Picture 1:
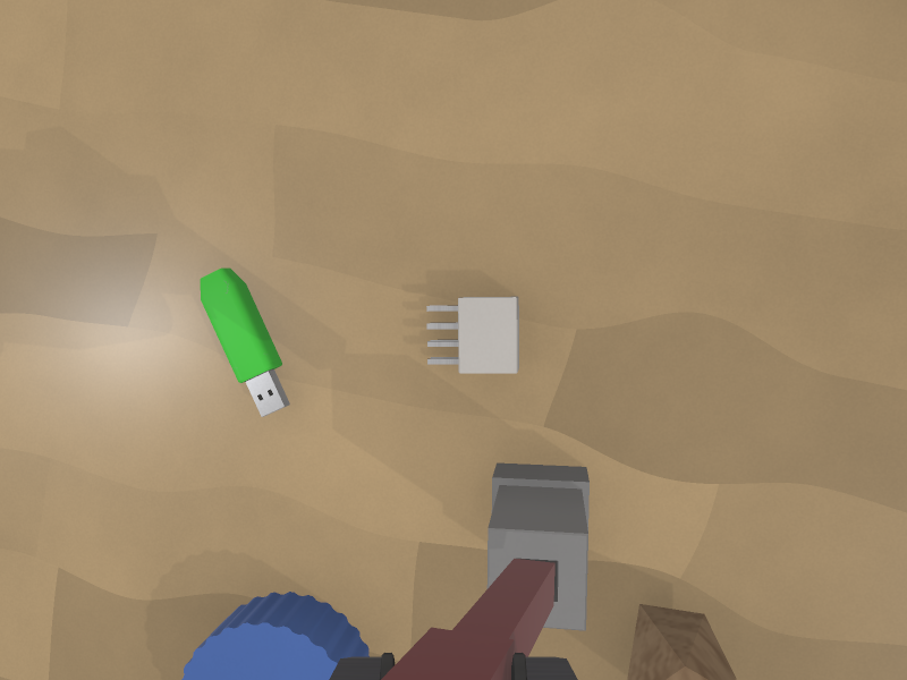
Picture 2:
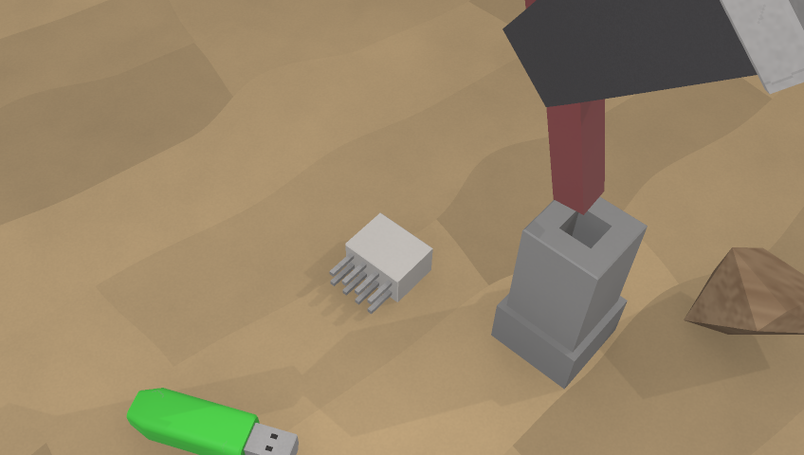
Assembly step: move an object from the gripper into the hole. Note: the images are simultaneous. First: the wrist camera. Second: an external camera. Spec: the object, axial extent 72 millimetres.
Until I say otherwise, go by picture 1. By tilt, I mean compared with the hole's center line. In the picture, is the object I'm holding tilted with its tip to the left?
No
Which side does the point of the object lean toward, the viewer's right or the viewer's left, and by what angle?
The viewer's right, 9°
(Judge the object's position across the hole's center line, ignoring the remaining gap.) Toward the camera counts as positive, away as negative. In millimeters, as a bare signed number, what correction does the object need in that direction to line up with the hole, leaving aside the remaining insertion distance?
-4
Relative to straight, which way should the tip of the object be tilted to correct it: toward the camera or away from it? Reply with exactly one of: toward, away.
toward
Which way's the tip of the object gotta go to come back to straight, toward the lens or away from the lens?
Toward
